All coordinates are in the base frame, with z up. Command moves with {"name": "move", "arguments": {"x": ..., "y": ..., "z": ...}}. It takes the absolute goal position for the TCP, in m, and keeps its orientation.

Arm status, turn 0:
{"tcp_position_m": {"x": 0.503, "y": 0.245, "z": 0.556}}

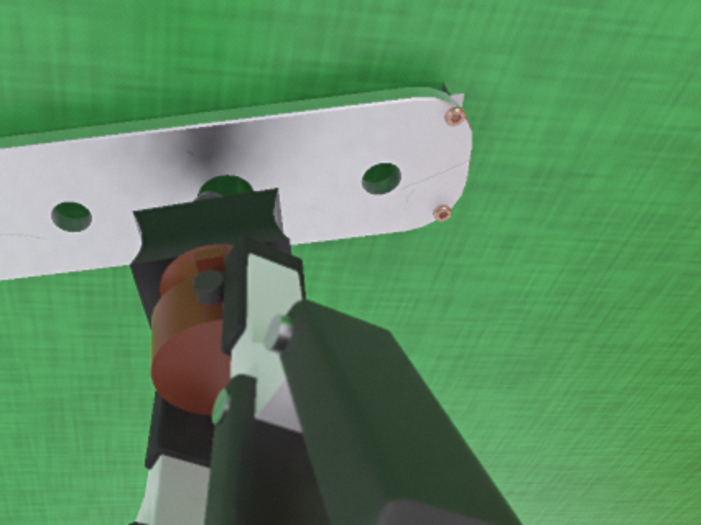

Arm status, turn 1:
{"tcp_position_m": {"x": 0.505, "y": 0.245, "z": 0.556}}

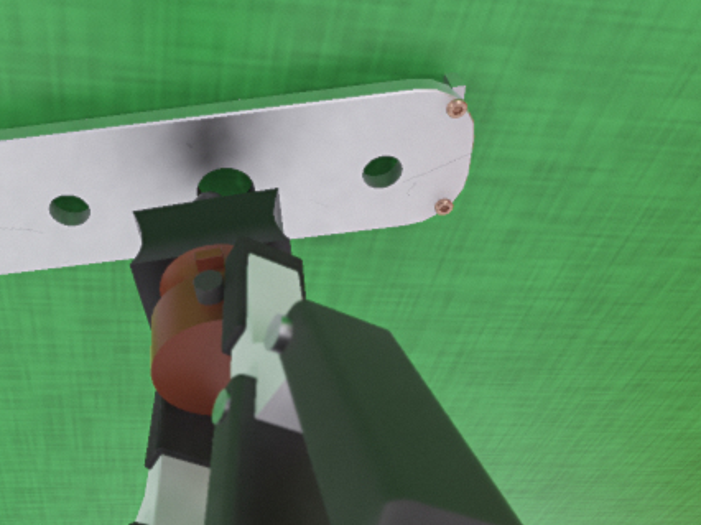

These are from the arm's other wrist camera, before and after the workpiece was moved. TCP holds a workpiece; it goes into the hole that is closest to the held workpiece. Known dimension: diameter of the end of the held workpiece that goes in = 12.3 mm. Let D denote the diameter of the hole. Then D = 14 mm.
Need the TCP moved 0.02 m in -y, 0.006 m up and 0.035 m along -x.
{"name": "move", "arguments": {"x": 0.470, "y": 0.225, "z": 0.562}}
